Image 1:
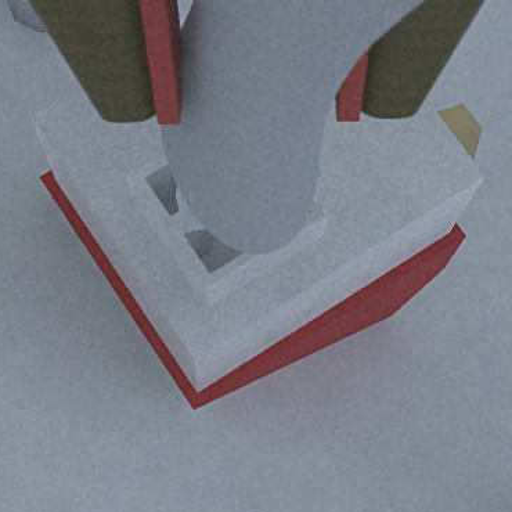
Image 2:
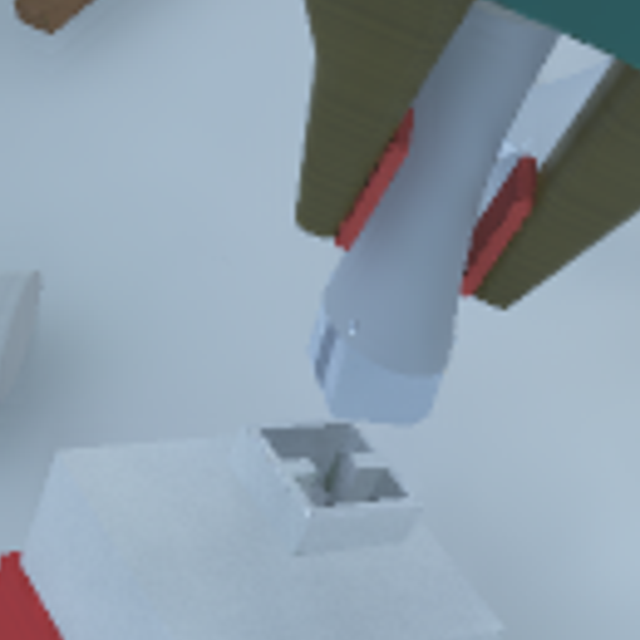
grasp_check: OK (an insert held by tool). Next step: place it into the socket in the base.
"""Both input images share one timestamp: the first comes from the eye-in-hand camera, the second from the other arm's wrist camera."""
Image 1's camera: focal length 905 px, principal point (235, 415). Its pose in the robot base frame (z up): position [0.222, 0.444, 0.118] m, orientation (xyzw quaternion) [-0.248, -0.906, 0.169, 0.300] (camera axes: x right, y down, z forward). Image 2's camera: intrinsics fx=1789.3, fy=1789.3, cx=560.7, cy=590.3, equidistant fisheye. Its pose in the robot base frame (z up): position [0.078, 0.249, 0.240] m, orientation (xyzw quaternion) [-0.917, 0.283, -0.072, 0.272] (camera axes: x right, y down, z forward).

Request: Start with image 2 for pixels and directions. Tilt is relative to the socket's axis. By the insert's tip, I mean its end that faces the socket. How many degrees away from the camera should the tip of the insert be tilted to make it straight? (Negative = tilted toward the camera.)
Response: 4°
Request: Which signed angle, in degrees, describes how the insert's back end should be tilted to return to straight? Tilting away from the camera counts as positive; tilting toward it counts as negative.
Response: -4°
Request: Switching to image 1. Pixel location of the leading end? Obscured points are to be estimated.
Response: (226, 174)
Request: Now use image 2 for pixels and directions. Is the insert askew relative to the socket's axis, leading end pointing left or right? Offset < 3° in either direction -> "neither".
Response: right
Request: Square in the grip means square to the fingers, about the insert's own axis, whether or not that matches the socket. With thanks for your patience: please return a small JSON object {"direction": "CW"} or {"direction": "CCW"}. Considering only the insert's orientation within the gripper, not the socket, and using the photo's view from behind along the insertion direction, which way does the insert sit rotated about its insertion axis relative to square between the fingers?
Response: {"direction": "CCW"}
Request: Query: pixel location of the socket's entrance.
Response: (333, 463)
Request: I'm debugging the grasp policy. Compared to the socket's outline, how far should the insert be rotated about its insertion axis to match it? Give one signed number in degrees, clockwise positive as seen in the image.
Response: -20°
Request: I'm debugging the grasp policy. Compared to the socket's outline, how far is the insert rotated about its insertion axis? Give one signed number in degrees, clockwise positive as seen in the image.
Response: 20°
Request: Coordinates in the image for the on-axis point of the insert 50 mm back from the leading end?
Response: (466, 79)
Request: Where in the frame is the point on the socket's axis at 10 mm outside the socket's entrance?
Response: (358, 410)
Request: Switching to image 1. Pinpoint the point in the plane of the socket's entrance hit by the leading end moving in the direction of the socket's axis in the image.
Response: (225, 208)
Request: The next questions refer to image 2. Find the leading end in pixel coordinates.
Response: (361, 399)
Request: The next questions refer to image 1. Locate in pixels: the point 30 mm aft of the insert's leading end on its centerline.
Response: (260, 56)
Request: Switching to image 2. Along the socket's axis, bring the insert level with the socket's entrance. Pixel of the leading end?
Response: (335, 455)
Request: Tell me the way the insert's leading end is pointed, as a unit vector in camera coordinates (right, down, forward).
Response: [-0.32, 0.79, 0.52]
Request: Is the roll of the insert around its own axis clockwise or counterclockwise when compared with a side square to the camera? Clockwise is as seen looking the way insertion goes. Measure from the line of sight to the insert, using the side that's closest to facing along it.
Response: counterclockwise
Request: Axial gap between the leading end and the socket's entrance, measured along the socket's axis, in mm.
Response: 10.5 mm
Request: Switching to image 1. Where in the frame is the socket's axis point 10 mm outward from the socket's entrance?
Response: (228, 160)
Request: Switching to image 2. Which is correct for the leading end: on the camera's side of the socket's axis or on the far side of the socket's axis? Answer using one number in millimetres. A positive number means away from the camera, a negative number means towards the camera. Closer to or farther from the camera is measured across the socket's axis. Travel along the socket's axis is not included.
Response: 2.1
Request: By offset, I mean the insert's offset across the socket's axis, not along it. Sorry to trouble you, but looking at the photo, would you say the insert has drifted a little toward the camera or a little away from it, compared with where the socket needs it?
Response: away
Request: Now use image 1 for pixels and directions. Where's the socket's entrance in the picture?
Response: (227, 194)
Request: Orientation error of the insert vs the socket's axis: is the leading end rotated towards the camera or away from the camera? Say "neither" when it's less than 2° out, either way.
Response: away
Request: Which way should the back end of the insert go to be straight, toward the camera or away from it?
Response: Away from the camera, by 5°.
